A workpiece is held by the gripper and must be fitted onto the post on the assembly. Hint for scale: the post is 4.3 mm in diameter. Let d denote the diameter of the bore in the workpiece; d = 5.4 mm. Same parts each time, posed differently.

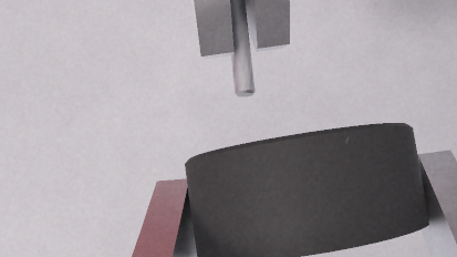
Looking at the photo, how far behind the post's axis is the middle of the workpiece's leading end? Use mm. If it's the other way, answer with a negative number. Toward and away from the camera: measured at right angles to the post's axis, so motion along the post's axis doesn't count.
-0.8
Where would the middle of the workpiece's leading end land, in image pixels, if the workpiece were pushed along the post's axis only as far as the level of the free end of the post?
(291, 88)
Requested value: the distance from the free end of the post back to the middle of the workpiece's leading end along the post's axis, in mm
12.0 mm

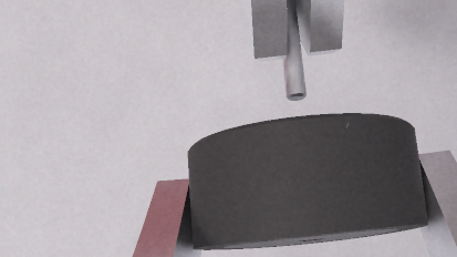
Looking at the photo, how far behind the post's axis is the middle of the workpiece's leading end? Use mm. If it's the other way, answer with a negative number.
0.0
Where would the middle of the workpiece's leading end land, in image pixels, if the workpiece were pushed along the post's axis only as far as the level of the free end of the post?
(296, 98)
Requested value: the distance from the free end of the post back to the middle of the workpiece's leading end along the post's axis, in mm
9.6 mm

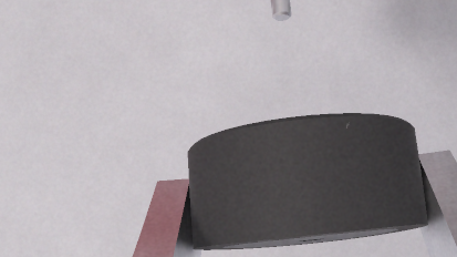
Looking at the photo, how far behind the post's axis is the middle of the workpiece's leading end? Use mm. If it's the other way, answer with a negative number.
0.8
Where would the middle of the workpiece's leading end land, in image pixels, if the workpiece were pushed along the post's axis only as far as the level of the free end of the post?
(287, 18)
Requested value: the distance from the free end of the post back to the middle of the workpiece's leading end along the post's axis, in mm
27.9 mm

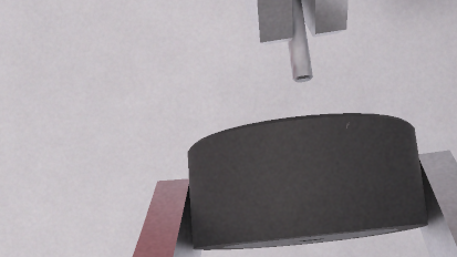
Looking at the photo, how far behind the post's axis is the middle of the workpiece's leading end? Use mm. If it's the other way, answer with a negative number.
-0.5
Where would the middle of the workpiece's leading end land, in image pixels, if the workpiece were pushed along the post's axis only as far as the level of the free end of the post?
(292, 81)
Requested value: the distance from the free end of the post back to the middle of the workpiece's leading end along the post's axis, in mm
13.1 mm

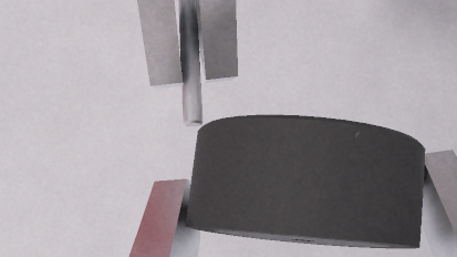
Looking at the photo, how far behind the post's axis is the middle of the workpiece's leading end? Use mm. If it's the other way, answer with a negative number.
-3.1
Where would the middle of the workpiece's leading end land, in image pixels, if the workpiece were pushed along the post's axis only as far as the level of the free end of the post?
(308, 112)
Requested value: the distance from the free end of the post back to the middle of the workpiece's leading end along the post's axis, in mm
6.6 mm

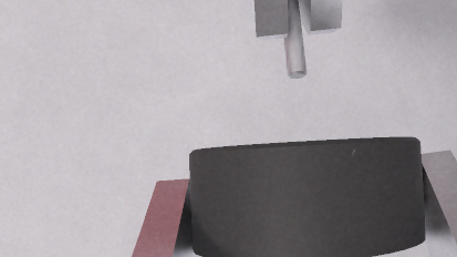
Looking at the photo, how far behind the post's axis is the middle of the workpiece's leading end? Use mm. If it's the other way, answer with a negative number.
-2.8
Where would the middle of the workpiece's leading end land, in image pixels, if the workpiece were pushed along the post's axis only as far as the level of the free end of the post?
(296, 72)
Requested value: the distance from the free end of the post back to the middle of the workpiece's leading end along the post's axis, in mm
15.8 mm

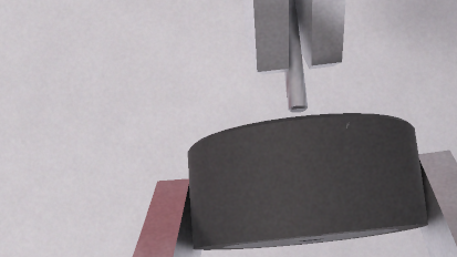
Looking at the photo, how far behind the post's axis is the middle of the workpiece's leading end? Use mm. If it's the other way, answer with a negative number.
-4.1
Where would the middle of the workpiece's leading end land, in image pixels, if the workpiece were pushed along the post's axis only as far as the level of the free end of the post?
(297, 105)
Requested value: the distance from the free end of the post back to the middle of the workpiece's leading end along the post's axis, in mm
8.0 mm

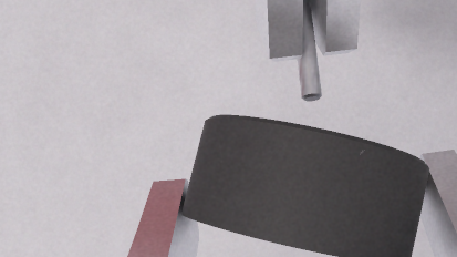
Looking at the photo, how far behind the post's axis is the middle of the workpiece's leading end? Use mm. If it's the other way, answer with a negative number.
0.4
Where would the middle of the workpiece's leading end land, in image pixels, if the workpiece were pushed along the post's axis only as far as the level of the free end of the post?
(312, 99)
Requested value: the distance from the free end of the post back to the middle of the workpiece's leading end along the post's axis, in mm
9.7 mm
